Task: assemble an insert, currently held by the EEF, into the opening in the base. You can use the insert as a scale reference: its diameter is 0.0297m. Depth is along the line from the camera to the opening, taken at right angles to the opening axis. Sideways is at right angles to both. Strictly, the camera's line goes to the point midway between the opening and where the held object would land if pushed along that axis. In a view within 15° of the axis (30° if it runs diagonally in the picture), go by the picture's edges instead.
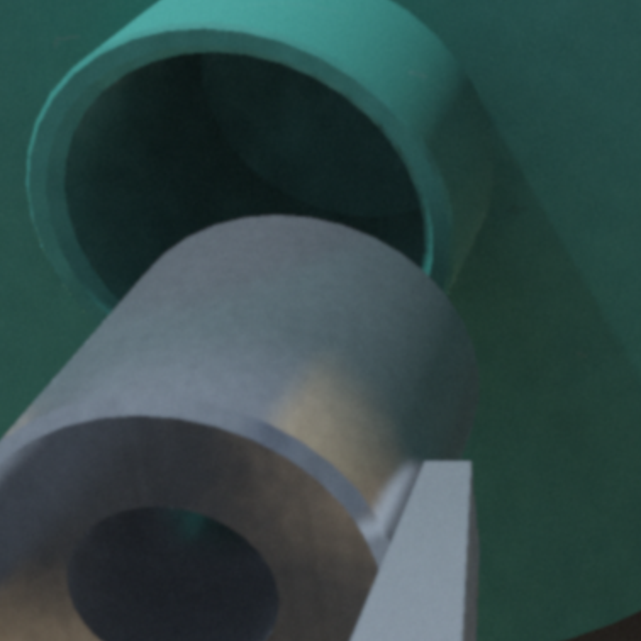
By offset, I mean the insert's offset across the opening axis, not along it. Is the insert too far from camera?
Yes
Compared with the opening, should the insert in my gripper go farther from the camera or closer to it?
It should go closer to the camera.
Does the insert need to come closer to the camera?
Yes.
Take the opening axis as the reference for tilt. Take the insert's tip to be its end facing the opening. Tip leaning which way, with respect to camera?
Away from the camera.
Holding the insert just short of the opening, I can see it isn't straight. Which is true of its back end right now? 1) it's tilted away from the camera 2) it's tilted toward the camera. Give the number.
2
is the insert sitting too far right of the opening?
yes
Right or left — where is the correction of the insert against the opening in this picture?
Left
